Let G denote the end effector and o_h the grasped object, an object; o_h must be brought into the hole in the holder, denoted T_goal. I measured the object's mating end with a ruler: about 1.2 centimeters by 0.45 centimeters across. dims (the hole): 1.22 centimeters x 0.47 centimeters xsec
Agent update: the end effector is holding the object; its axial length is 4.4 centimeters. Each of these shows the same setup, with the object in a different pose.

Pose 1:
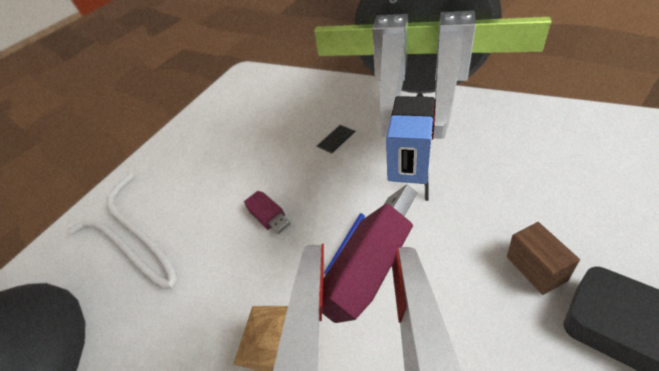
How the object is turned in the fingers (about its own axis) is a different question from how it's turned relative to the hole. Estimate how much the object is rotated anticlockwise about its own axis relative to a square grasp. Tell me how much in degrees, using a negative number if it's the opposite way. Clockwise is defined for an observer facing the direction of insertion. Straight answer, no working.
-24
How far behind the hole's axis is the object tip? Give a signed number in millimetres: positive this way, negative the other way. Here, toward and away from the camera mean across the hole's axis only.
-8
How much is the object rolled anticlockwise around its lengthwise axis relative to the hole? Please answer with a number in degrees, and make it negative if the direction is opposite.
-35
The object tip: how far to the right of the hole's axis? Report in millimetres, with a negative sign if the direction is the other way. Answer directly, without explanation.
0

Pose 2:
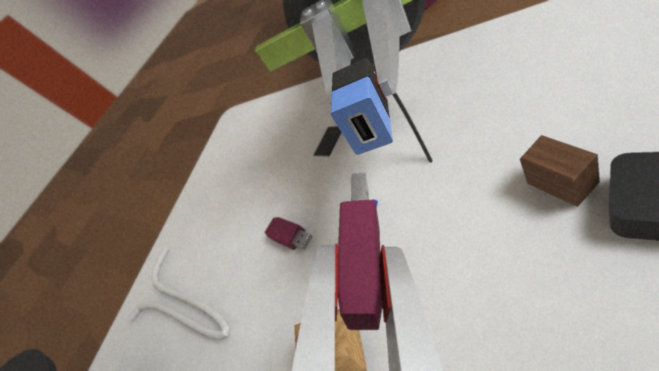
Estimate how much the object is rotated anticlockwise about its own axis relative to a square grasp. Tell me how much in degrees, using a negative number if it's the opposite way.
11
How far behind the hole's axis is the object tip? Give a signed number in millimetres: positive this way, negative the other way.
1
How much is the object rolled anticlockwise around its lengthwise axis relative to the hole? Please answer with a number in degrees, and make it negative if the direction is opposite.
-17
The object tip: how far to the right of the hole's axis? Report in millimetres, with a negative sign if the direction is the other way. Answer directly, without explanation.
-2
